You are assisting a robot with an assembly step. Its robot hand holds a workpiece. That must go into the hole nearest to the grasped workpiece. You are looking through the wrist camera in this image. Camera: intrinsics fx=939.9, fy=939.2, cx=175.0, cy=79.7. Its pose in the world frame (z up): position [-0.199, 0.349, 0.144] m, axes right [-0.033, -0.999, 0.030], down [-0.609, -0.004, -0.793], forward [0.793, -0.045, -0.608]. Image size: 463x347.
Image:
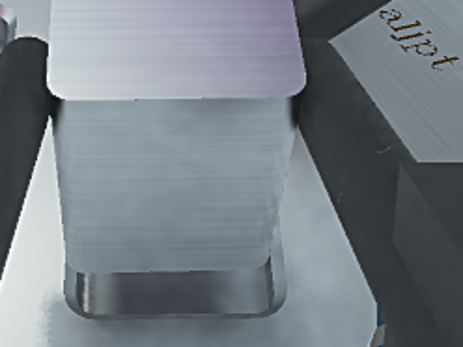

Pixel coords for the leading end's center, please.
[165, 203]
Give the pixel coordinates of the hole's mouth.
[174, 238]
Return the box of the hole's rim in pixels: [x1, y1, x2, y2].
[74, 176, 277, 309]
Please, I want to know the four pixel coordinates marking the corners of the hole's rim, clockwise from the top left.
[80, 176], [263, 176], [277, 307], [74, 309]
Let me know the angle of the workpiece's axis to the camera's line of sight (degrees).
33.6 degrees
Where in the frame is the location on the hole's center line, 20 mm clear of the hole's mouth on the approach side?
[178, 174]
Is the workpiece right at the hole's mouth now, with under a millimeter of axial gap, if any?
no
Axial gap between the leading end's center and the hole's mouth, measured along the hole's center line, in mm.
9.6 mm
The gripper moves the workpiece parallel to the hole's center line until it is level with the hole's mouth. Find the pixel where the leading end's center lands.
[164, 232]
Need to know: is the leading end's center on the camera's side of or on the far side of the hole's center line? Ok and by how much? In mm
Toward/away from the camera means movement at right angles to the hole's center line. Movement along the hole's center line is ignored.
far side, 1.2 mm
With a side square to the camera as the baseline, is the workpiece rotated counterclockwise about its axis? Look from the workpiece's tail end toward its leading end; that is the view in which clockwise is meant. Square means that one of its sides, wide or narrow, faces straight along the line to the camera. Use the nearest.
yes
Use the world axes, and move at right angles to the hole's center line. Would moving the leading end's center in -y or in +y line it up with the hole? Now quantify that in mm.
-y, 1.8 mm
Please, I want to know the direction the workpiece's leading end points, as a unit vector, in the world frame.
[0.20, 0.00, -0.98]
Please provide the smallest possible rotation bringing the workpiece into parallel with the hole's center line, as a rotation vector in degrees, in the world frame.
[0, 0, 0]
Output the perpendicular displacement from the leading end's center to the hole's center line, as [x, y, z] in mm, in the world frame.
[-1.3, -1.8, -0.3]
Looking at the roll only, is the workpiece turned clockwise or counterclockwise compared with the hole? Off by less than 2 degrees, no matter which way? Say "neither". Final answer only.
neither
